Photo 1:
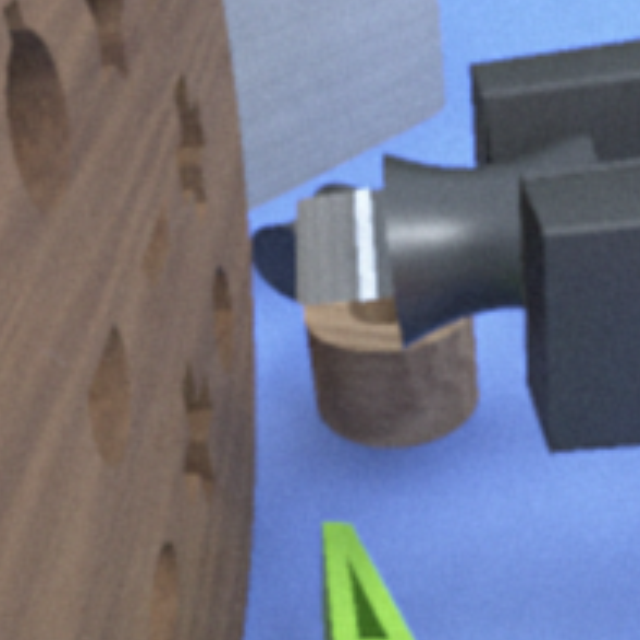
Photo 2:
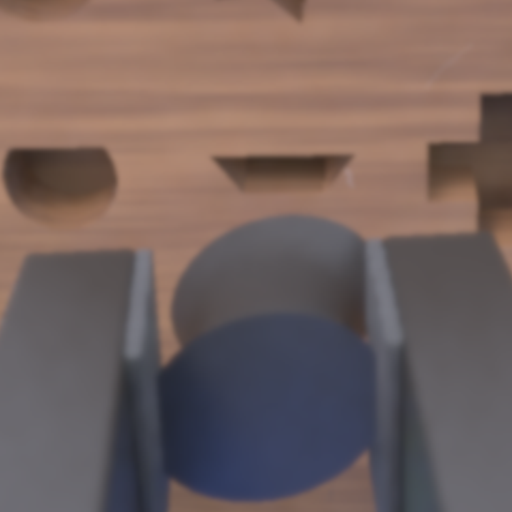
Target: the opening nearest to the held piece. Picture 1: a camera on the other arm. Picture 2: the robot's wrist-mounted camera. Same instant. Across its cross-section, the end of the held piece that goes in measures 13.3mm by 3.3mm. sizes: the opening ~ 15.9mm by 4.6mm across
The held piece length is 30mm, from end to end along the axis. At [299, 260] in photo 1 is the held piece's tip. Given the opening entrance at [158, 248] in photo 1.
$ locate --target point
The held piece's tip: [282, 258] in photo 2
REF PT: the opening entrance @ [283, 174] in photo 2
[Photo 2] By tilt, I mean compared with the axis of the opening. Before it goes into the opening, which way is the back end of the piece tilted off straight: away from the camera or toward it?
The back end is tilted 2° toward the camera.

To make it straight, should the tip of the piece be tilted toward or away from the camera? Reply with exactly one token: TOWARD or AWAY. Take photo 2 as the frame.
TOWARD

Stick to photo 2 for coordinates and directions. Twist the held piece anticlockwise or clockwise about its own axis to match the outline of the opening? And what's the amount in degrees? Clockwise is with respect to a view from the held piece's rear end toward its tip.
clockwise, 26°

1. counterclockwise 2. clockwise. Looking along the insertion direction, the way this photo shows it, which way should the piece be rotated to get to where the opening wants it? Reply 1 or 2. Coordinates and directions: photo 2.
2

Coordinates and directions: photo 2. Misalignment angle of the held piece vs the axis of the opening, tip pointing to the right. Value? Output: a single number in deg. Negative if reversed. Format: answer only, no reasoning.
1

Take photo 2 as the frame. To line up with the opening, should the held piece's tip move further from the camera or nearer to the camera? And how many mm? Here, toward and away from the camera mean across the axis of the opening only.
nearer, 2.9 mm

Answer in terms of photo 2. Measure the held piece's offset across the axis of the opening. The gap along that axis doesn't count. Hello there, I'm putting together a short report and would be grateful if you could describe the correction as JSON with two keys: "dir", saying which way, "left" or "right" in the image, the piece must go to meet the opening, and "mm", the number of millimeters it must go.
{"dir": "left", "mm": 0.7}

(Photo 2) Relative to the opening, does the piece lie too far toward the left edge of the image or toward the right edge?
It lies too far toward the right edge.

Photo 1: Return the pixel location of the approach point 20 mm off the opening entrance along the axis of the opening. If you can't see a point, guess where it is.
[350, 232]

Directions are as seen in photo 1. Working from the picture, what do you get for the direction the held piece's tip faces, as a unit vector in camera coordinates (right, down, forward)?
[-0.98, 0.12, 0.17]

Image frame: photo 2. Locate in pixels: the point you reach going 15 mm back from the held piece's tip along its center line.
[274, 327]

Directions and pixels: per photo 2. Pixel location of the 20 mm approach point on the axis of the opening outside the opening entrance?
[274, 258]

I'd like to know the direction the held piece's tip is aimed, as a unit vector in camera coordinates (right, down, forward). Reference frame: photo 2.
[0.05, -0.39, 0.92]

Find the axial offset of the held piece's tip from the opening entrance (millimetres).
14.4 mm

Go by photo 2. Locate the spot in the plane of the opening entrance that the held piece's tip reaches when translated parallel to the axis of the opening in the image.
[287, 198]

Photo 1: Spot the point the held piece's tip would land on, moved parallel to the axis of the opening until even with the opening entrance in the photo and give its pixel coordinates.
[164, 271]
